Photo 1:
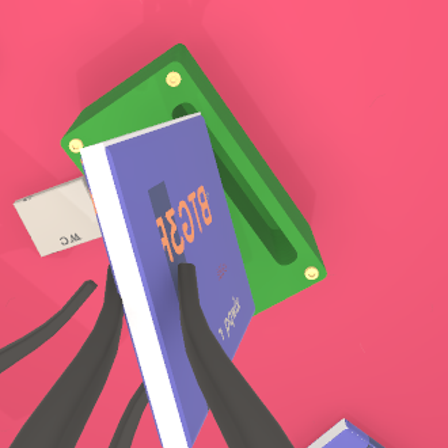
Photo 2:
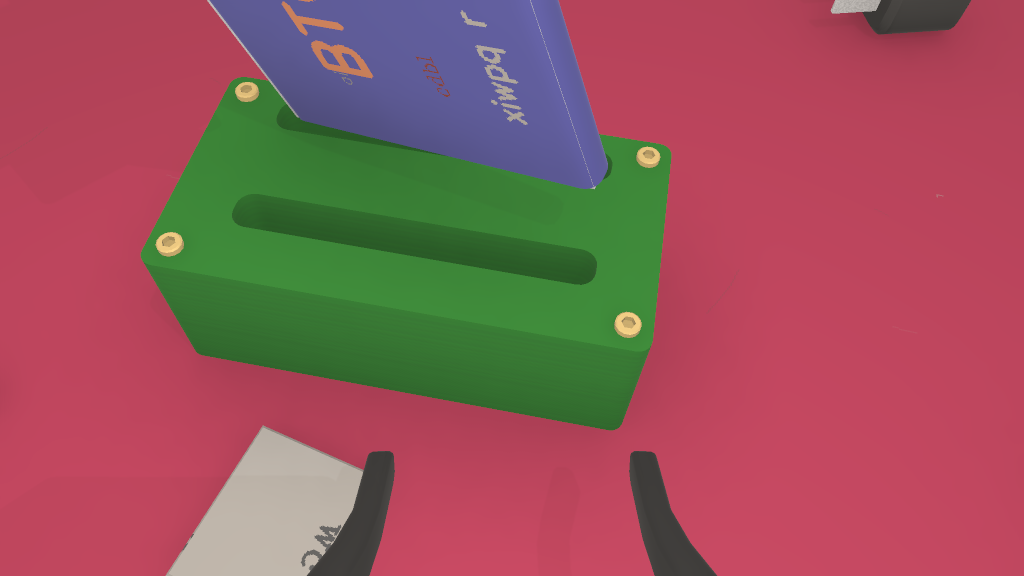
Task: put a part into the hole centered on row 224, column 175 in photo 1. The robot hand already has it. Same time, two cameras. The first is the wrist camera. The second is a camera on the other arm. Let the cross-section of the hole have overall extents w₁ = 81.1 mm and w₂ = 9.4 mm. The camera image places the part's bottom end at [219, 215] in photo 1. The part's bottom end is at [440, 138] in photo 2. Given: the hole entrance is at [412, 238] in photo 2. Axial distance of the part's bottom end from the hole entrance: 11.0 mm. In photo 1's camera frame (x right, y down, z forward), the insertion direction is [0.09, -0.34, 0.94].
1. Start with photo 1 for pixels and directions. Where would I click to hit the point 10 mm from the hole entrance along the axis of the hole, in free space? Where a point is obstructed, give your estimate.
[174, 236]
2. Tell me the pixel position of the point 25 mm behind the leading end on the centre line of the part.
[202, 234]
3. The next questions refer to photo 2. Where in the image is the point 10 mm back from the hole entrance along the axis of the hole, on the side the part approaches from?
[409, 209]
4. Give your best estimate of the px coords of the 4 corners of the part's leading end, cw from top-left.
[314, 96], [608, 162], [594, 190], [299, 118]
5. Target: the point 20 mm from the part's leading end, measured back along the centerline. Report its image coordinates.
[405, 76]
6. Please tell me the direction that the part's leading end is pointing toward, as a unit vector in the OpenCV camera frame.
[0.28, 0.47, 0.84]
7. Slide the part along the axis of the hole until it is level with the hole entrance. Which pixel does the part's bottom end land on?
[441, 171]
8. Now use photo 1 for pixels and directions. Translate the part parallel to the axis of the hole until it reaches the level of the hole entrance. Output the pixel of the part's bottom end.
[219, 203]
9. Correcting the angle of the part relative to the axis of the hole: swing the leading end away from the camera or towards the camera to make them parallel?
Towards
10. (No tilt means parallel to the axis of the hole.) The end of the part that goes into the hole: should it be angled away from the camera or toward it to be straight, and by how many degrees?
Toward the camera, 11°
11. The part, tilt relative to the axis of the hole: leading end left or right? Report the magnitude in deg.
16° right
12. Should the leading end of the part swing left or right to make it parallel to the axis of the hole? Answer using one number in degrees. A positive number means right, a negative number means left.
-16
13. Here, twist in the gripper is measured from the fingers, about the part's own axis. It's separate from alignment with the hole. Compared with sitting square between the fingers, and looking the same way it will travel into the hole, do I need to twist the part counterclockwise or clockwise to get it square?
clockwise
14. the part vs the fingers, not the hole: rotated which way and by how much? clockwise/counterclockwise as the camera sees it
counterclockwise, 16°
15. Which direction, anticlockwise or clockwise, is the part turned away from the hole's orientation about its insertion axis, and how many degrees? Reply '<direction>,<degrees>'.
clockwise,17
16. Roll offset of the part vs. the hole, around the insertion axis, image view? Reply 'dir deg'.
cw 17
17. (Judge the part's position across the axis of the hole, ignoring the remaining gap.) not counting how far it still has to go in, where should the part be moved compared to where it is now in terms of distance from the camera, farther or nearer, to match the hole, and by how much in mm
farther, 10 mm
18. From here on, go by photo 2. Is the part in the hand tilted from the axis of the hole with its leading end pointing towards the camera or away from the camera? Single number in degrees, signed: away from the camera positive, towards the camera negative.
1
